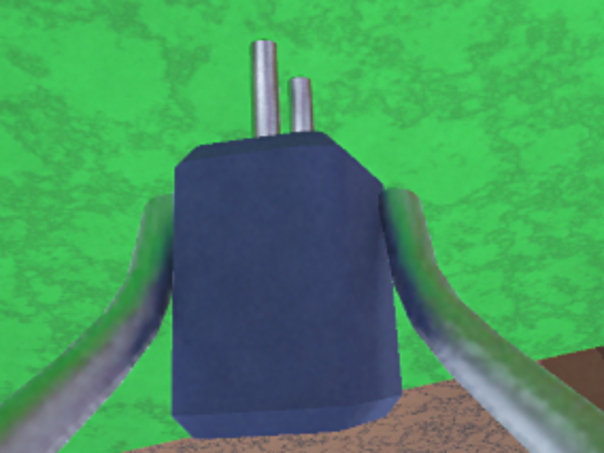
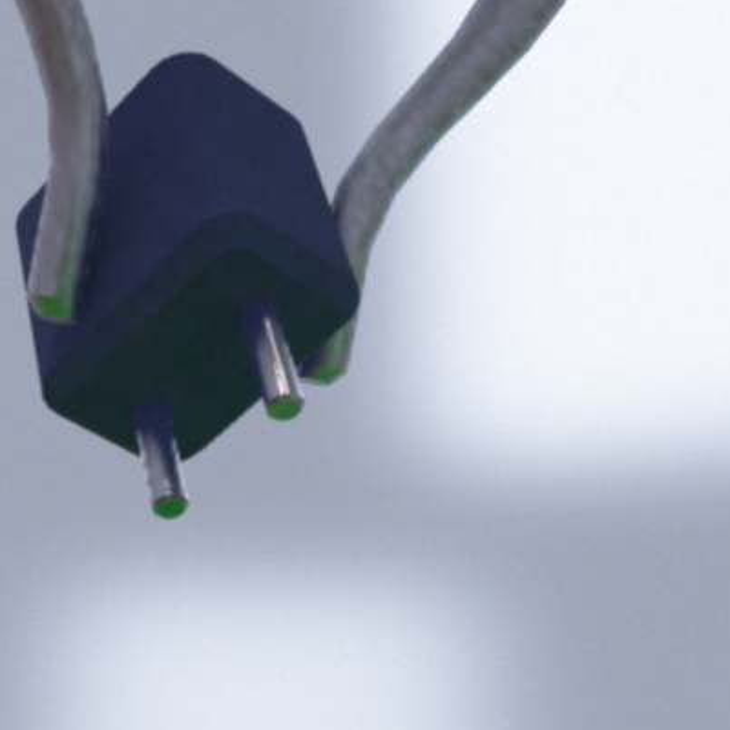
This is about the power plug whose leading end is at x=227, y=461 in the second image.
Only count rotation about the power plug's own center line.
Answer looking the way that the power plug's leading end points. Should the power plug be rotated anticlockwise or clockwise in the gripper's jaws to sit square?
Clockwise
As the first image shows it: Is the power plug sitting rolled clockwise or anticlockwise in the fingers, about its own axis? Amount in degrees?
18° anticlockwise
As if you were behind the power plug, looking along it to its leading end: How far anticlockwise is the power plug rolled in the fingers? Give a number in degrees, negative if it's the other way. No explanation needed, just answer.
18
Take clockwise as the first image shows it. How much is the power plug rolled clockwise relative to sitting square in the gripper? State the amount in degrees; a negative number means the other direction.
-18
